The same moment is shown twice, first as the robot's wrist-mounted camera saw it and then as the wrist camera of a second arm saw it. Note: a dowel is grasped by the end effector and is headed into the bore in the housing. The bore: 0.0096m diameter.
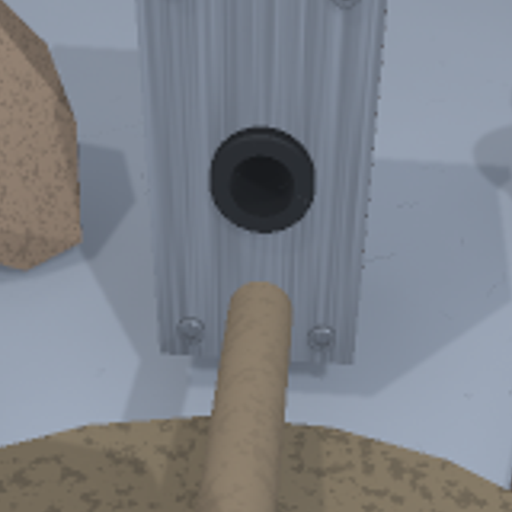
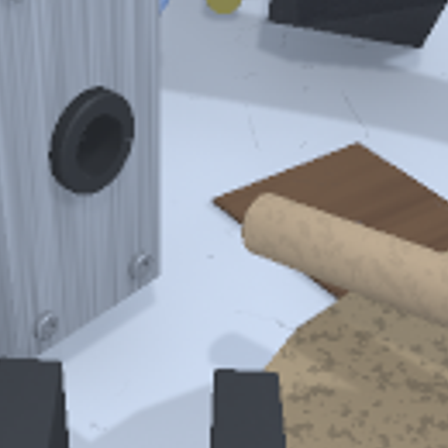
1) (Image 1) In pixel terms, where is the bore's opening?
(262, 187)

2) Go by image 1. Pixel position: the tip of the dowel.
(261, 309)

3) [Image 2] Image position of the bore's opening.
(100, 145)

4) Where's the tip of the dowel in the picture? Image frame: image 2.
(259, 222)

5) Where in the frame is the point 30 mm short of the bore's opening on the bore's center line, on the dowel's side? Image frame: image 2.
(261, 227)

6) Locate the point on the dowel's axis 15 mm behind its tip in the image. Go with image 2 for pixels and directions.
(348, 255)

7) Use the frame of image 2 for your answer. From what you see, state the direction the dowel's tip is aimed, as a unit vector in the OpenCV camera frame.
[-0.77, -0.39, 0.51]

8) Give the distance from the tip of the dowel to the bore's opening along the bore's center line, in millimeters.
28.6

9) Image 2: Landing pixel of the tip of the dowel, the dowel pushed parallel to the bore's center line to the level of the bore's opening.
(106, 145)

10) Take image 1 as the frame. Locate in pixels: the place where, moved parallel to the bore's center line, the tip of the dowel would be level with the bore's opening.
(271, 191)

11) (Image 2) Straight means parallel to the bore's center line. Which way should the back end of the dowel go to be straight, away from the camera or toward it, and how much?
Away from the camera, 5 degrees.

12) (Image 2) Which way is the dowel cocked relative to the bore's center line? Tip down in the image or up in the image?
down

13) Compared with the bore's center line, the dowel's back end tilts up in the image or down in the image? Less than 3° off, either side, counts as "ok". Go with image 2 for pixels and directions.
up

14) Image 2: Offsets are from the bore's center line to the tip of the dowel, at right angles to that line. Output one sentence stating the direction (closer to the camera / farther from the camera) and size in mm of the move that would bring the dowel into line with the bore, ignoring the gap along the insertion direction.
Move it 1.4 mm closer to the camera.
